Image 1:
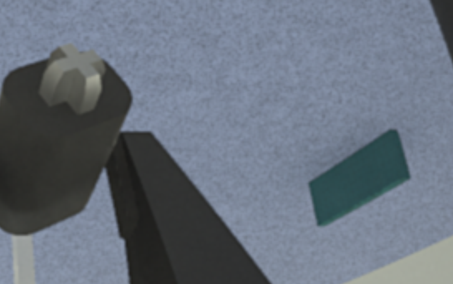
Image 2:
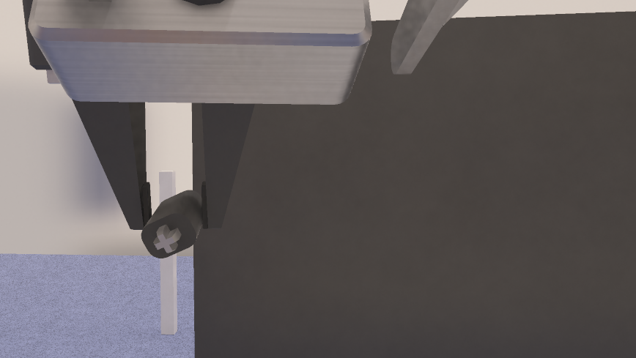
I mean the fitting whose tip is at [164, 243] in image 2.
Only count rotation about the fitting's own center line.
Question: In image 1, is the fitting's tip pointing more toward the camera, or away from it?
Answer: Toward

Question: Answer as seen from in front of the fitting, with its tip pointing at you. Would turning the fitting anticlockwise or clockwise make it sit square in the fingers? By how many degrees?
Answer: 25.9 deg clockwise

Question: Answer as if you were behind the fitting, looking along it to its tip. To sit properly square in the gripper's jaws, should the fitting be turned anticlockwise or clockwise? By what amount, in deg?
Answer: 25.9 deg anticlockwise
